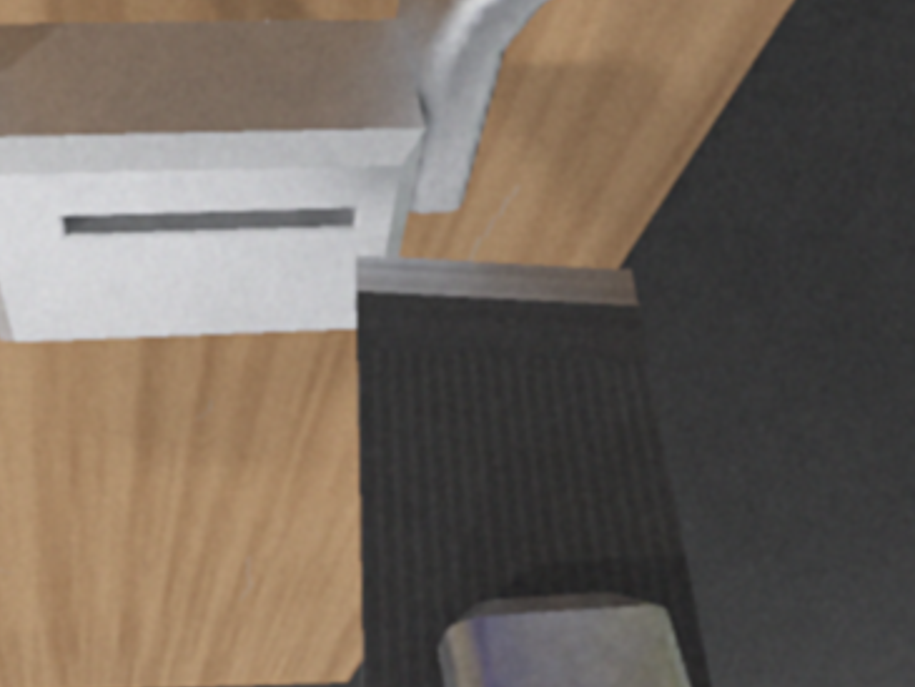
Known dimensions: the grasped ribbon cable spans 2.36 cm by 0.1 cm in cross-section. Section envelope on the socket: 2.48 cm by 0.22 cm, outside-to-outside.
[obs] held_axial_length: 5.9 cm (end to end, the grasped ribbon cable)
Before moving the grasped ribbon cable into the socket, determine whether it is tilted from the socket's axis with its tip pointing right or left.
Right

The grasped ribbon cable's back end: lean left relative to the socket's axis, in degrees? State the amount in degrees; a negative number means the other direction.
+6

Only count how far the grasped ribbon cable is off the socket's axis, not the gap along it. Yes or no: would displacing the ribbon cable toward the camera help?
Yes

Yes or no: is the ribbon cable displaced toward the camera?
No

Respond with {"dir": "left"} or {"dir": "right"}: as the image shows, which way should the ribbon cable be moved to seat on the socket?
{"dir": "left"}
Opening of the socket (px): (211, 223)
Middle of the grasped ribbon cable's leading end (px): (492, 266)
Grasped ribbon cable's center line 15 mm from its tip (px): (508, 408)
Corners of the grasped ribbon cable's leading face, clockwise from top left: (355, 255), (630, 269), (626, 278), (354, 263)
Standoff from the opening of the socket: 4.8 mm
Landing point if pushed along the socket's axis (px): (482, 226)
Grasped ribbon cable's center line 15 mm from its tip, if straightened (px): (529, 408)
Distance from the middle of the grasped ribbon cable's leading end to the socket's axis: 23.7 mm
